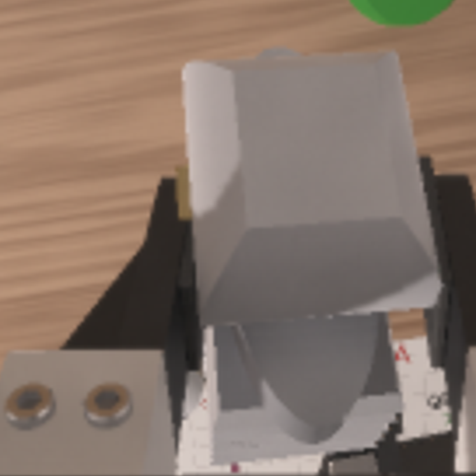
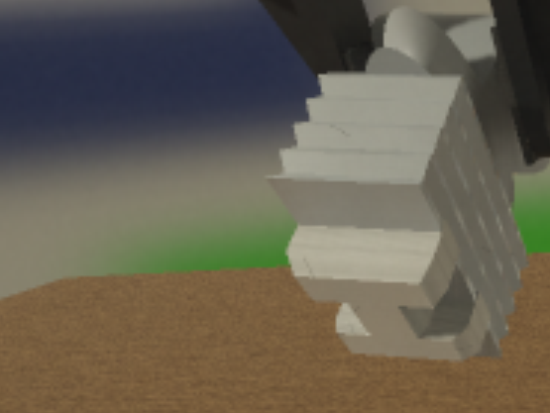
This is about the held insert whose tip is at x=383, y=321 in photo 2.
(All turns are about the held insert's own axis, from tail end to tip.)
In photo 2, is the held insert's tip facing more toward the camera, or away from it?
toward
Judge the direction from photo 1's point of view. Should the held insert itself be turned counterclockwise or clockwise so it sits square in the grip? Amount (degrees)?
clockwise, 6.7 degrees
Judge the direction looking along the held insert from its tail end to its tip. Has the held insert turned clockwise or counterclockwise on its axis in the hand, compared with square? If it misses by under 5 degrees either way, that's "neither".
counterclockwise
